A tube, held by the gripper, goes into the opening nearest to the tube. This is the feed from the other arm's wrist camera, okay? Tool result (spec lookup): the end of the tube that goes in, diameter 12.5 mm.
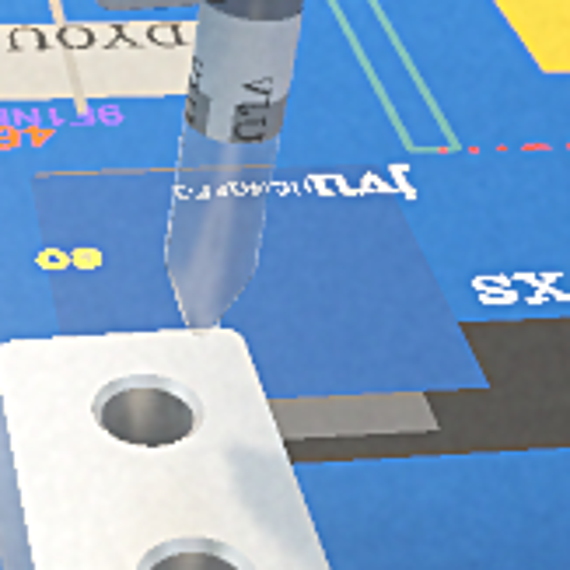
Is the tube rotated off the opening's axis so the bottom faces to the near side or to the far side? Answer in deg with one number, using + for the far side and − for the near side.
-0.9
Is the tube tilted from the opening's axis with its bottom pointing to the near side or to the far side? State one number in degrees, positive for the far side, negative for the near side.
-0.9
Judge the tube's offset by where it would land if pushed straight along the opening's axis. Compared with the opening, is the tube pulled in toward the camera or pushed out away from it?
Pushed out
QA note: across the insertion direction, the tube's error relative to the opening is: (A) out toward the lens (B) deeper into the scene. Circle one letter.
B
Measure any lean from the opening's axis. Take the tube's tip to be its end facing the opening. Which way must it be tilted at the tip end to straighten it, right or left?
right
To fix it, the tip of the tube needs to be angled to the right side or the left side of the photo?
It needs to be angled to the right side.
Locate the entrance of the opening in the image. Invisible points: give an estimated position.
(148, 409)
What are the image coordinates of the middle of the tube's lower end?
(198, 330)
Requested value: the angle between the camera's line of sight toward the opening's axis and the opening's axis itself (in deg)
50.3
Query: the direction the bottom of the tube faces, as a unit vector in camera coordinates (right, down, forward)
[-0.09, 0.80, 0.59]
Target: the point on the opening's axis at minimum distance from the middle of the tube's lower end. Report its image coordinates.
(153, 335)
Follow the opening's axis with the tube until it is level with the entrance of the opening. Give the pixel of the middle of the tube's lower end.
(191, 403)
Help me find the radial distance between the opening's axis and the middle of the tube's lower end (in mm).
7
